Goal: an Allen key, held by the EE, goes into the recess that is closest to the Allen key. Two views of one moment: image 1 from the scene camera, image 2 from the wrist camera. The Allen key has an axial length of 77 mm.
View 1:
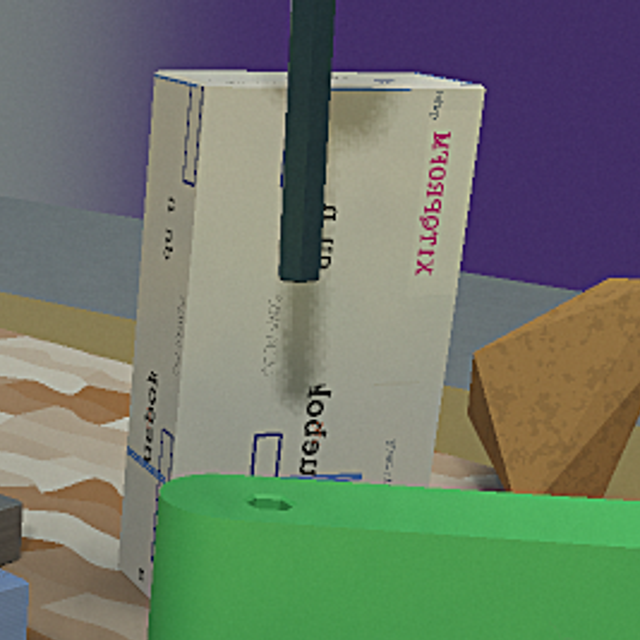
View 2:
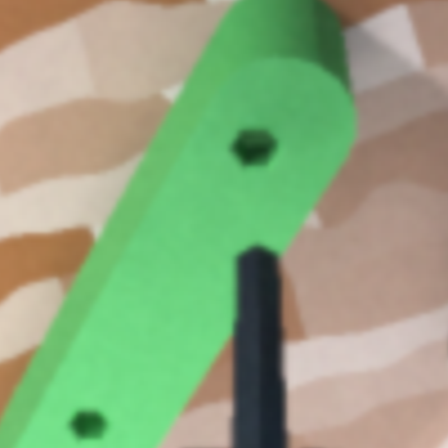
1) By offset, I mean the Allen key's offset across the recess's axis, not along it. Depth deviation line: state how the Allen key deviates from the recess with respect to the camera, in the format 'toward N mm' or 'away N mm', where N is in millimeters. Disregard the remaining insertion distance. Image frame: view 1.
away 1 mm
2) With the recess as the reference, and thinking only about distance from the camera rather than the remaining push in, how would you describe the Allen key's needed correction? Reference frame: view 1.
Closer to the camera
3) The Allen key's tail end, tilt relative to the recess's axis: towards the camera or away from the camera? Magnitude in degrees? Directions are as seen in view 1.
towards, 1°
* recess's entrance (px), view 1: [269, 501]
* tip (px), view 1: [298, 278]
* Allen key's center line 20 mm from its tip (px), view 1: [306, 126]
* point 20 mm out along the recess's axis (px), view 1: [284, 362]
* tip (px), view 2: [257, 264]
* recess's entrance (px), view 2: [256, 149]
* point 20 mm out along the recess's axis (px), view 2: [254, 213]
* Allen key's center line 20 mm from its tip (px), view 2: [258, 347]
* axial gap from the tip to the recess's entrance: 31 mm
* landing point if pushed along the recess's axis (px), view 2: [259, 156]
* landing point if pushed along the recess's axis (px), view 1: [274, 499]
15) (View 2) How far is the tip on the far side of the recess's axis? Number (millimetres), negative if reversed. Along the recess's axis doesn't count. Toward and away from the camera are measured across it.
1
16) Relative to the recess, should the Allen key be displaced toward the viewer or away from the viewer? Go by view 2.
Toward the viewer
